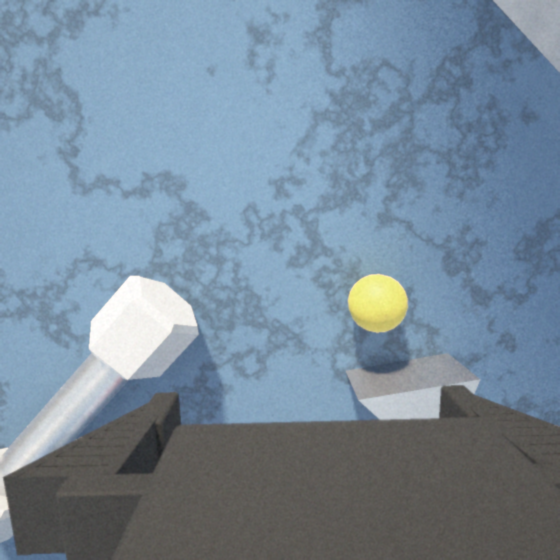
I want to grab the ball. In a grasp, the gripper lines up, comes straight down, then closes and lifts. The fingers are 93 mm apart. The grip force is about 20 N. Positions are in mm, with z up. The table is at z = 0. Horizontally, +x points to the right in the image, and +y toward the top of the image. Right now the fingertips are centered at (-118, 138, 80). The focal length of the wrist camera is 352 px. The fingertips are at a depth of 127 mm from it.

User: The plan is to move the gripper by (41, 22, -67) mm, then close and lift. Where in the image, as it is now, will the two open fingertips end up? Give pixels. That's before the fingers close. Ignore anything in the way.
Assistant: (289, 304) and (461, 300)

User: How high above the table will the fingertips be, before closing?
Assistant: 13 mm

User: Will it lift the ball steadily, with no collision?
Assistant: Yes.

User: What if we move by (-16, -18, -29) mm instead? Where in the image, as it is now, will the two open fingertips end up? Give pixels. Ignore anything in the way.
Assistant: (164, 414) and (371, 409)

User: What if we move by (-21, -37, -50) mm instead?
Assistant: (169, 423) and (349, 419)

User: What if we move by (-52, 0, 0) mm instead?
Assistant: (35, 411) and (294, 405)

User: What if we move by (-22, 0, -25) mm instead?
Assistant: (146, 379) and (362, 374)
